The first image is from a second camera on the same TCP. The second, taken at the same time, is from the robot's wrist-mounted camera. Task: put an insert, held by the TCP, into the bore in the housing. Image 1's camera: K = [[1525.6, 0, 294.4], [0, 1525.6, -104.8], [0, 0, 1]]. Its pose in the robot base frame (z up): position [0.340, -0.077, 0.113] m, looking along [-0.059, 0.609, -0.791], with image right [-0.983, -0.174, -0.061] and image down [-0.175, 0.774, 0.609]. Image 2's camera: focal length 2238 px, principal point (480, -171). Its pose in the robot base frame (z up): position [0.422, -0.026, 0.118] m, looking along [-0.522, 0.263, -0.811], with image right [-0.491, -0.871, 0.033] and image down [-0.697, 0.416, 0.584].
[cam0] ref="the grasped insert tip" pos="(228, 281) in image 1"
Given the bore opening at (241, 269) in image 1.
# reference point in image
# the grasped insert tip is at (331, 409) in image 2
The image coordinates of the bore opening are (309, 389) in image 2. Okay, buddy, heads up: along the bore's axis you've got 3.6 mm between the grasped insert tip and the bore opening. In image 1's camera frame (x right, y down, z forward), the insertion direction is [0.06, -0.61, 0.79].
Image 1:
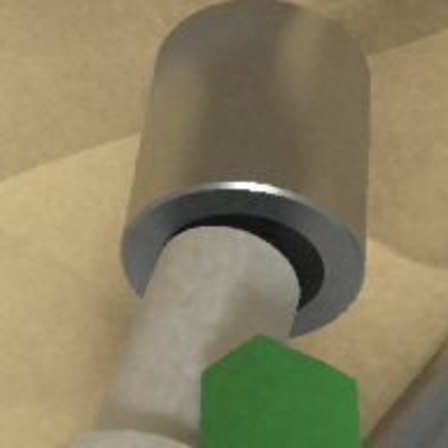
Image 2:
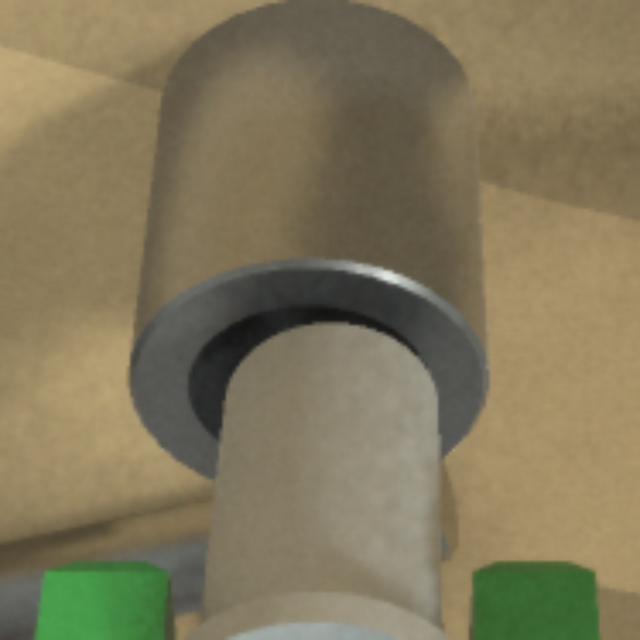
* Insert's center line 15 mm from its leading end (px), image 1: (182, 416)
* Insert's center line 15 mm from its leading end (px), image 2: (323, 591)
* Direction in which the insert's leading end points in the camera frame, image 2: [-0.03, -0.43, 0.90]
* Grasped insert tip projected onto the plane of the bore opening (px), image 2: (332, 363)
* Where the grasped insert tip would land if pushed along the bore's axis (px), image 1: (231, 249)
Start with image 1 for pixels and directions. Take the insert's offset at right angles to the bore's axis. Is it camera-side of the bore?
Yes.
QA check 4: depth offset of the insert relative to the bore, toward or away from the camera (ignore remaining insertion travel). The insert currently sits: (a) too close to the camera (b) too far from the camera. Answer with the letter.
a
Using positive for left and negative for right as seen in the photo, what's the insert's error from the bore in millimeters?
+1.1 mm
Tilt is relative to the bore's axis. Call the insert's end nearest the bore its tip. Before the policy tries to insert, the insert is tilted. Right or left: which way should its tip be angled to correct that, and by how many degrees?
Left, 9 degrees
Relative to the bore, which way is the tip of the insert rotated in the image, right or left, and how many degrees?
Right, 9 degrees
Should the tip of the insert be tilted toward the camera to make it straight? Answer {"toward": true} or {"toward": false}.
{"toward": true}
